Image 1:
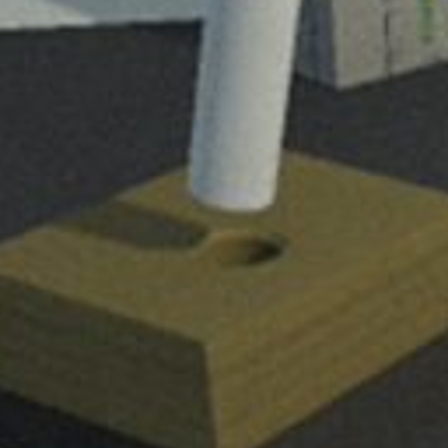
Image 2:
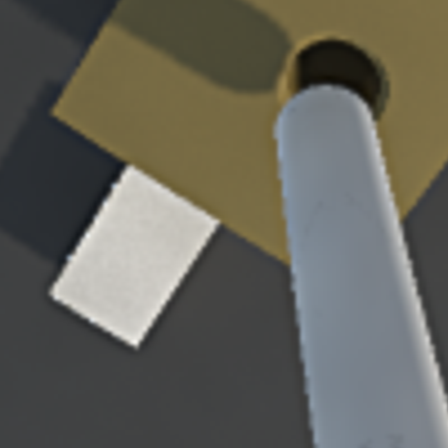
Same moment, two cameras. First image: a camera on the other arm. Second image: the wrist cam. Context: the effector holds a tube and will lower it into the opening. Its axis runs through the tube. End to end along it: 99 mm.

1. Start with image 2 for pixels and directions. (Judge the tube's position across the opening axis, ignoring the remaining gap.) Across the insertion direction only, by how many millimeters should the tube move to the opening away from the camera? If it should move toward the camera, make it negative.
-1.7 mm
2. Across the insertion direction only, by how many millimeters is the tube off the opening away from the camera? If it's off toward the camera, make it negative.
+1.7 mm
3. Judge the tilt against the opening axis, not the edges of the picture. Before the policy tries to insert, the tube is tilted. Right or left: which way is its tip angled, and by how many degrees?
Left, 12.1 degrees
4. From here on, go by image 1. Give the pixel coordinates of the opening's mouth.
[237, 246]
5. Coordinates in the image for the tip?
[230, 190]
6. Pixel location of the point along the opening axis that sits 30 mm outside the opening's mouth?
[216, 34]
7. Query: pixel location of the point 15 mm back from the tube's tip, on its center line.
[242, 87]
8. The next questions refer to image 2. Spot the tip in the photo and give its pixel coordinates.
[324, 130]
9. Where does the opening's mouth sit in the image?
[332, 86]
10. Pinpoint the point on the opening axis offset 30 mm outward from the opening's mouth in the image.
[297, 195]
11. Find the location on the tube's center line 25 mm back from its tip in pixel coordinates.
[345, 241]
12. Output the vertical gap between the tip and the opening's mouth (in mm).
9.0 mm
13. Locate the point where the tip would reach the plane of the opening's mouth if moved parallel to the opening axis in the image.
[334, 100]
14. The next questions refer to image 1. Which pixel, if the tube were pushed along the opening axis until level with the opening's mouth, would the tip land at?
[236, 251]
